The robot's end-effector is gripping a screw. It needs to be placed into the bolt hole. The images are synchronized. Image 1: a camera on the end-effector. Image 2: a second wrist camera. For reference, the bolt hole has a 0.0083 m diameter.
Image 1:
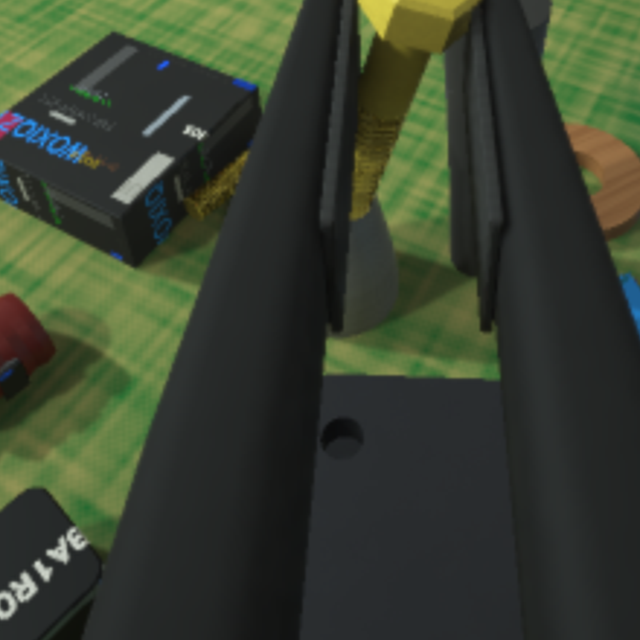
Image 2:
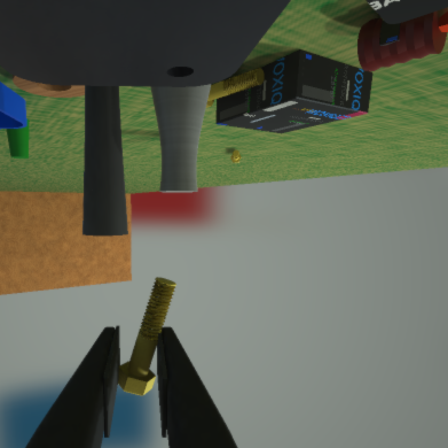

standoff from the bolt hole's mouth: 65 mm
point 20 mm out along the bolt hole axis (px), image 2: (178, 141)

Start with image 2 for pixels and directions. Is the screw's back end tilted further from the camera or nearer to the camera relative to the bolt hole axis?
nearer

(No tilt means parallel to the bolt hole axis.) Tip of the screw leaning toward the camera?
No

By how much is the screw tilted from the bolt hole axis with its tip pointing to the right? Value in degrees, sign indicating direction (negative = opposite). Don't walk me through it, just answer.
17

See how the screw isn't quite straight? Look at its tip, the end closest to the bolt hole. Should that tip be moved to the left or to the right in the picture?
Left

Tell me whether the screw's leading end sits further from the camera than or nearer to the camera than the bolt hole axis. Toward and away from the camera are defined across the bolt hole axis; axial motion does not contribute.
further

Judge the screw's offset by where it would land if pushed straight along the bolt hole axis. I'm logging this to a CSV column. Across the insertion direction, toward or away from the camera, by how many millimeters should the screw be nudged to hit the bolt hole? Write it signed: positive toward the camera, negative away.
1
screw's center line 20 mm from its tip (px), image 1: (380, 104)
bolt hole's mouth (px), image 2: (180, 71)
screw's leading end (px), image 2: (166, 280)
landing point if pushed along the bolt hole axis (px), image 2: (168, 73)
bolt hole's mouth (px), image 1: (342, 438)
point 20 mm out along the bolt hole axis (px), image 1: (336, 379)
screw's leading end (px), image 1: (344, 200)
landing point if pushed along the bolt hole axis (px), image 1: (360, 430)
